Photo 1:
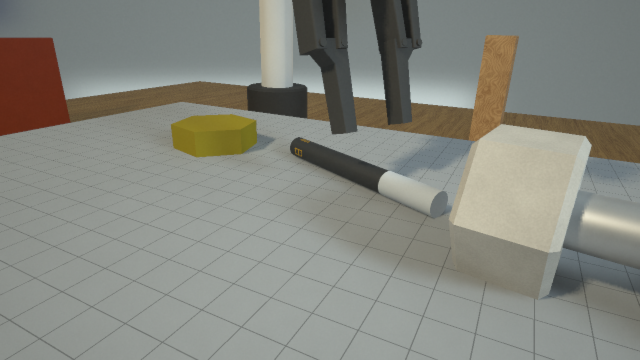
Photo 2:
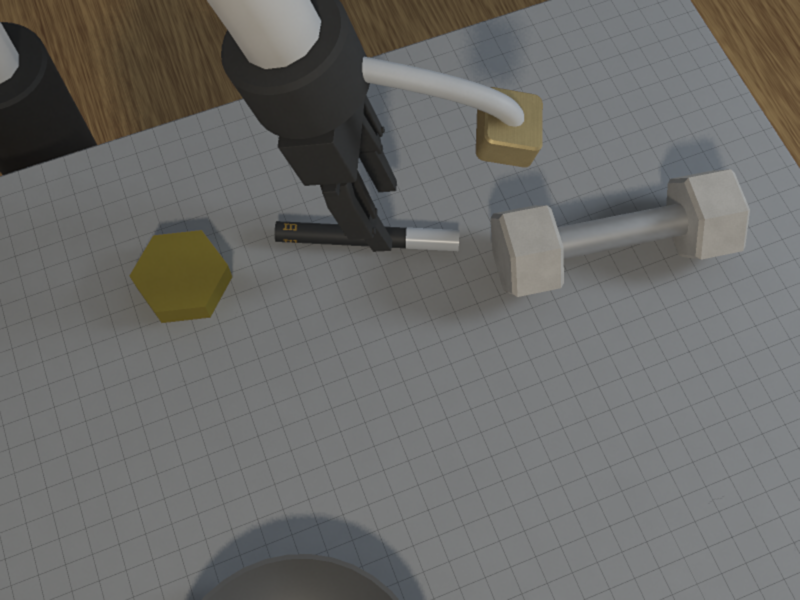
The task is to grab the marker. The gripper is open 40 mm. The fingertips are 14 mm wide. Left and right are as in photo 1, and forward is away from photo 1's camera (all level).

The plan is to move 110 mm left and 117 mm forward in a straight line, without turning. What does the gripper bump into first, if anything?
Nothing
